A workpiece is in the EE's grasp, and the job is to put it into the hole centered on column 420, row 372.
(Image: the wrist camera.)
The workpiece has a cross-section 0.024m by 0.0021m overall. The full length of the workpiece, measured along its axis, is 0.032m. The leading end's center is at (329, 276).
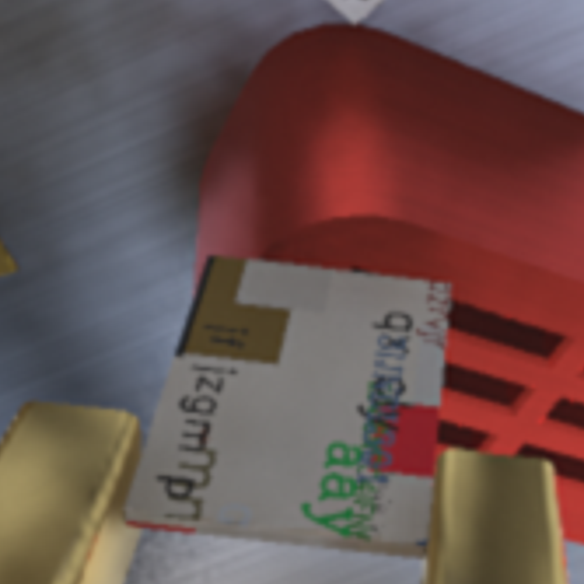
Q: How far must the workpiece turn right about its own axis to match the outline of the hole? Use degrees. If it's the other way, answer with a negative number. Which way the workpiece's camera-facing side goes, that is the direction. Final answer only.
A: 22

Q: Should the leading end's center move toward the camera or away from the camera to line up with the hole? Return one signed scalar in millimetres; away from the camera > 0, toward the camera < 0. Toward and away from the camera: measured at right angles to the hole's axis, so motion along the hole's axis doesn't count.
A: 17.2

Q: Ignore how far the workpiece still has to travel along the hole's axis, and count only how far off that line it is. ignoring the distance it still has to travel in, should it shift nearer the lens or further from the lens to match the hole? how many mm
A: further from the lens, 17.2 mm

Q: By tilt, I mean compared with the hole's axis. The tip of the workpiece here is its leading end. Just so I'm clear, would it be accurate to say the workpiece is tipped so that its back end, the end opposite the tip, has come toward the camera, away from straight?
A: Yes

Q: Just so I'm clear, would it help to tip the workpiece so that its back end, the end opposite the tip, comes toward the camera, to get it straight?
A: No

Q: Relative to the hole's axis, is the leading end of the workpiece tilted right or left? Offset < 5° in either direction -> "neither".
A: Right
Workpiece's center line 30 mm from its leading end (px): (279, 516)
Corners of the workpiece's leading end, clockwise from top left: (208, 253), (450, 282), (448, 298), (208, 269)
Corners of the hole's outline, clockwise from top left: (320, 328), (528, 390), (511, 412), (305, 352)
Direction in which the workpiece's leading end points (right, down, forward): [0.04, -0.62, 0.78]
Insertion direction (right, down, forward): [-0.13, -0.64, 0.76]
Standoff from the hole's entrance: 2.2 mm
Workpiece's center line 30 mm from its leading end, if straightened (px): (343, 520)
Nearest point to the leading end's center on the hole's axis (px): (421, 386)
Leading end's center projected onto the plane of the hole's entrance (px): (328, 261)
